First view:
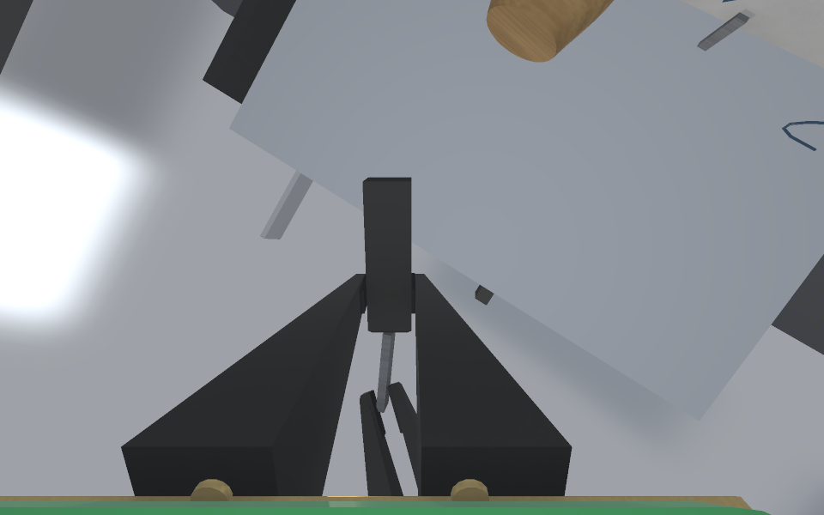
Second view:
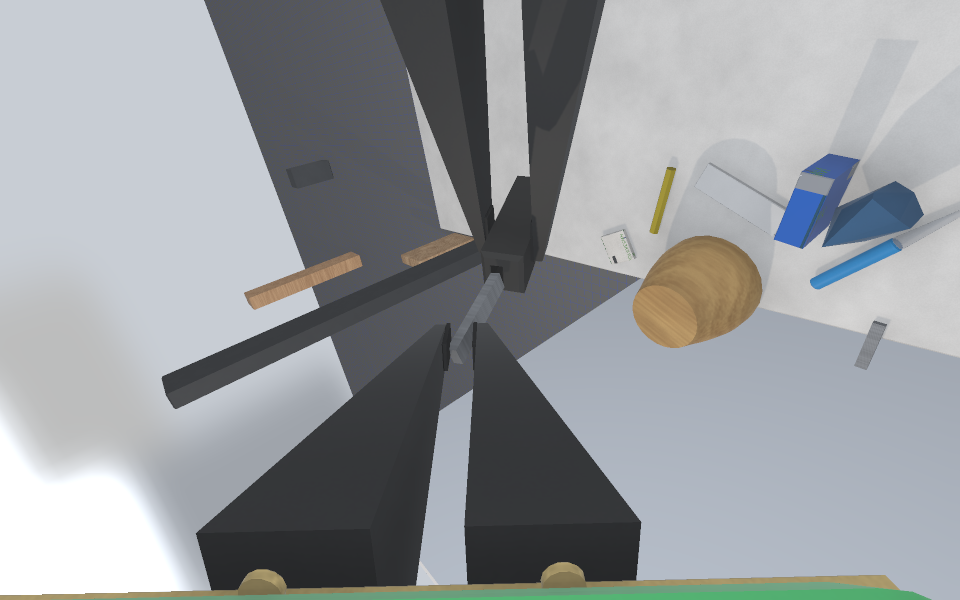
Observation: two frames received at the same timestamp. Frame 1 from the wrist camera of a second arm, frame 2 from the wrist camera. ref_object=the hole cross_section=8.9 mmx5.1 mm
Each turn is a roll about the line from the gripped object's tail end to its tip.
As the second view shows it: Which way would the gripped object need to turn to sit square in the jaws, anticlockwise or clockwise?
Clockwise
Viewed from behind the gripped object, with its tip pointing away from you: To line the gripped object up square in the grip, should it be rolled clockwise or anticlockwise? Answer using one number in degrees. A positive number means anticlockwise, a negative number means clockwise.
-17
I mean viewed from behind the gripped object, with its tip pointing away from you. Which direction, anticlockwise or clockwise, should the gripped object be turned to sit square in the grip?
Clockwise
